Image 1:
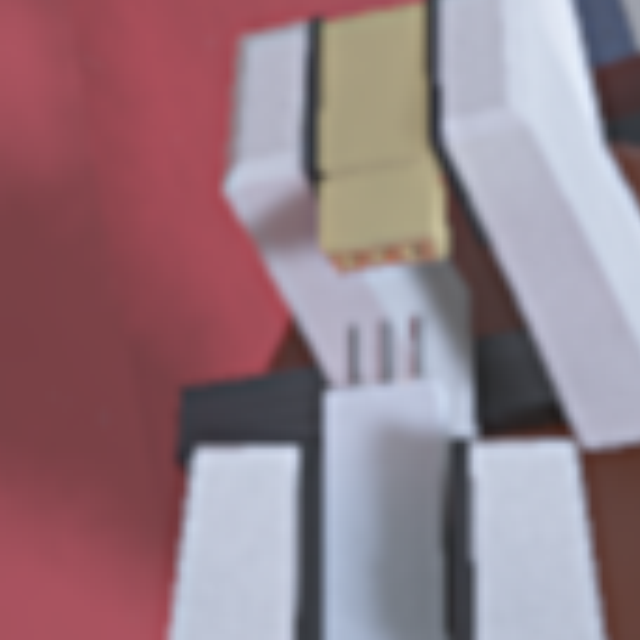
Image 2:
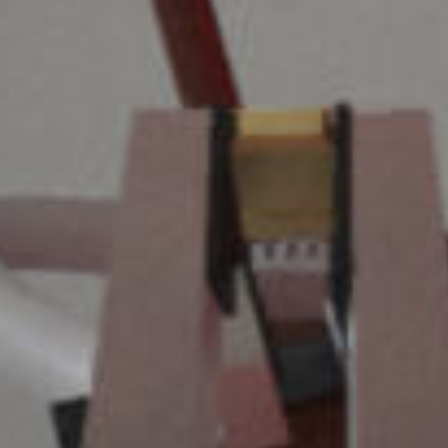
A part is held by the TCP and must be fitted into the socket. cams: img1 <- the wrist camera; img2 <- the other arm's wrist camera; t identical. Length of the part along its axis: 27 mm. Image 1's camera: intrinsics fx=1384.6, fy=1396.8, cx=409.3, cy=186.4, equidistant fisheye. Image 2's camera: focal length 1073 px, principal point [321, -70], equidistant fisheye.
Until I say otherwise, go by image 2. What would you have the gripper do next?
It's lined up and straight, so slide it straight in.

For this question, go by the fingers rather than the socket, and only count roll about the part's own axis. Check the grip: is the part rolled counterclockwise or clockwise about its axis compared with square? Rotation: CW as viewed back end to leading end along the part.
counterclockwise
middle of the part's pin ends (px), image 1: [385, 322]
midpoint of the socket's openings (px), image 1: [383, 256]
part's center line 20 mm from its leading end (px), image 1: [389, 574]
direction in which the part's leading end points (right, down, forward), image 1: [-0.02, -0.85, 0.53]
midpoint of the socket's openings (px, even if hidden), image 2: [288, 221]
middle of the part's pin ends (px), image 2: [289, 238]
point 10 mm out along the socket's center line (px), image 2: [291, 251]
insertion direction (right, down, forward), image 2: [0.00, -0.60, -0.80]
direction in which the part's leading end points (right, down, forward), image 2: [-0.01, -0.60, -0.80]
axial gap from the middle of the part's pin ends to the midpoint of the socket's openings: 5.9 mm
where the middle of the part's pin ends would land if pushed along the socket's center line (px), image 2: [288, 220]
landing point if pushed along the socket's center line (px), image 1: [384, 255]
